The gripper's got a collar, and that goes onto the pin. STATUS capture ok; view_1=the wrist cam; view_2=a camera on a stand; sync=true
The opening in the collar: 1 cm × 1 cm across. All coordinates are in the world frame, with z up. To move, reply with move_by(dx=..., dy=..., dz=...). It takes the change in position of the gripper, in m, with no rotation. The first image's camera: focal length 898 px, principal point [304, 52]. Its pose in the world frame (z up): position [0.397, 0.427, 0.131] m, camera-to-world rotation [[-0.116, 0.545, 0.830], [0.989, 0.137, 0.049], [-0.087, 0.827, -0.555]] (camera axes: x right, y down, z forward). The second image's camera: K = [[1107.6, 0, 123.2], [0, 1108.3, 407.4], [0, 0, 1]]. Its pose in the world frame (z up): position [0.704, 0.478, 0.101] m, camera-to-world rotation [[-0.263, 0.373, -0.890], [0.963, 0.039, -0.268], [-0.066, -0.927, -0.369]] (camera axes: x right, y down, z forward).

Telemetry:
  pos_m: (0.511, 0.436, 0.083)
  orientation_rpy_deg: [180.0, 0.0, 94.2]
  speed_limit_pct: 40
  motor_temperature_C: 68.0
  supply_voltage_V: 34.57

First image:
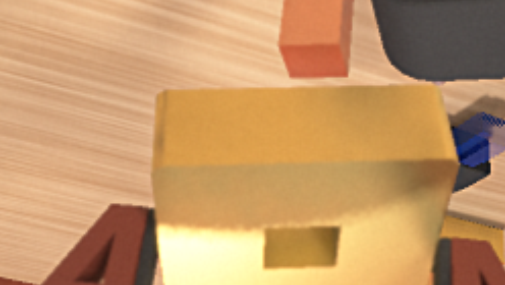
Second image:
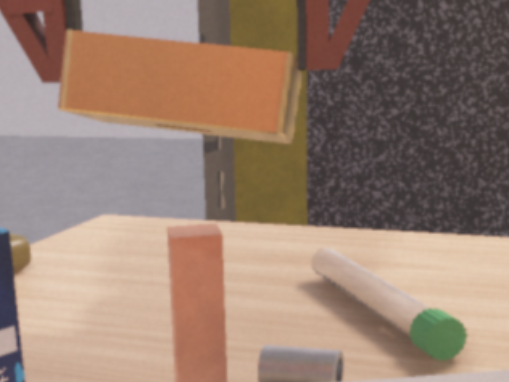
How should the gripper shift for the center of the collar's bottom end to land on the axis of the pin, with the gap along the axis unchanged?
move_by(dx=-0.001, dy=0.001, dz=0.000)
